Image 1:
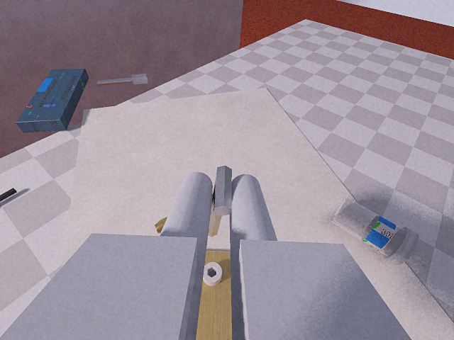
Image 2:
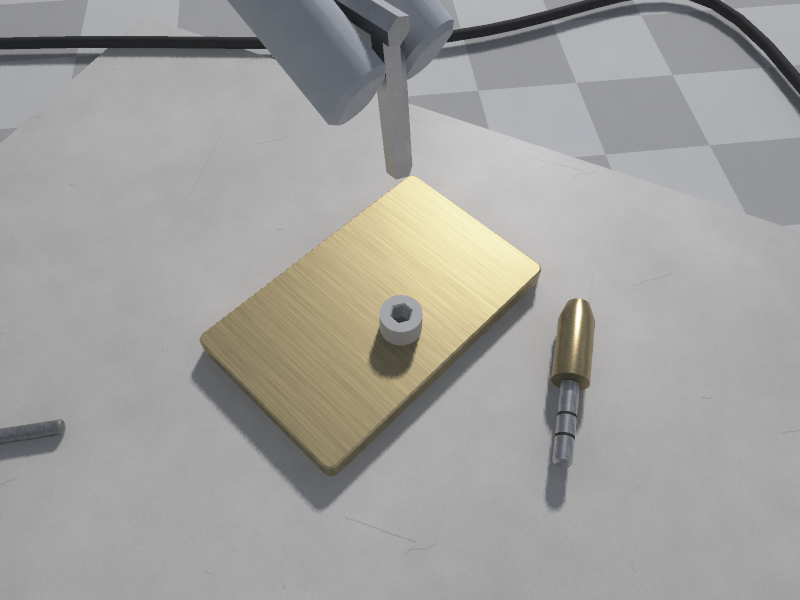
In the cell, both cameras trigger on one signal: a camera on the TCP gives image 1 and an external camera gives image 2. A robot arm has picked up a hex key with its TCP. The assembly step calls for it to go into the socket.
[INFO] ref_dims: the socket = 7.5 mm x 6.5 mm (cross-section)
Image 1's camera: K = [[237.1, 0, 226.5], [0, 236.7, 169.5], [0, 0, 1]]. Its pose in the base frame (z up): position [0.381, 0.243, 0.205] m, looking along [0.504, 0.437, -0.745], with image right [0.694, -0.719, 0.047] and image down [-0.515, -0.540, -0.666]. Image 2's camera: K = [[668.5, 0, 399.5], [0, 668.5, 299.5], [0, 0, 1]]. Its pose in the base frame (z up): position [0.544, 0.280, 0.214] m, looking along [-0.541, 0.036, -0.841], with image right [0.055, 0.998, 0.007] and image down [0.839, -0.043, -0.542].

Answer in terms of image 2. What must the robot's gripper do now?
Swing the hex key's back end 4° right and 5° farther from the camera, pivoting on its leading end. Move the hex key 1 mm right and 1 mm closer to the camera. Then push it straight in.
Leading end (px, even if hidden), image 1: (211, 231)
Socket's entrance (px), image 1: (212, 271)
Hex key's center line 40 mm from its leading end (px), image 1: (221, 186)
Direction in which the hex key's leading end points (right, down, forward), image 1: [-0.15, 0.67, 0.73]
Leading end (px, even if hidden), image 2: (399, 170)
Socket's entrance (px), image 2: (401, 313)
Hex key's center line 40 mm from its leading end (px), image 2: (388, 46)
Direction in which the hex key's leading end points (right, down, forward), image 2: [0.06, 0.46, 0.88]
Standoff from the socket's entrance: 68 mm
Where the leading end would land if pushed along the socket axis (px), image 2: (398, 310)
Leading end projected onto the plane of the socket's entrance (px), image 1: (211, 274)
